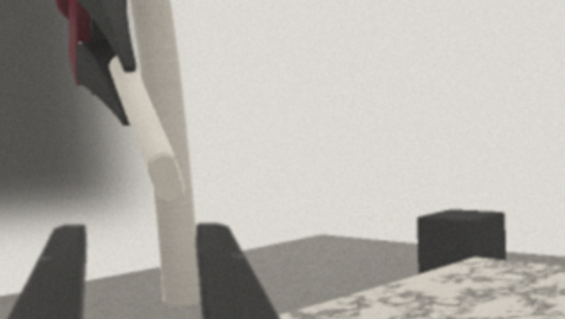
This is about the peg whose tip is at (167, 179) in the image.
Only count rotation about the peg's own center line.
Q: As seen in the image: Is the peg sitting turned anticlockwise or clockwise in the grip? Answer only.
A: anticlockwise

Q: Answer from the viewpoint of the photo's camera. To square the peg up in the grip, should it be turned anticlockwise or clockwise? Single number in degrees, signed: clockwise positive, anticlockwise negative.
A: 17.9

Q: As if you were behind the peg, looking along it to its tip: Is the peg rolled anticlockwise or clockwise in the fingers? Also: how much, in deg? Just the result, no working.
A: clockwise, 17.9°

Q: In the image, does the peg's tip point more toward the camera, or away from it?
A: toward
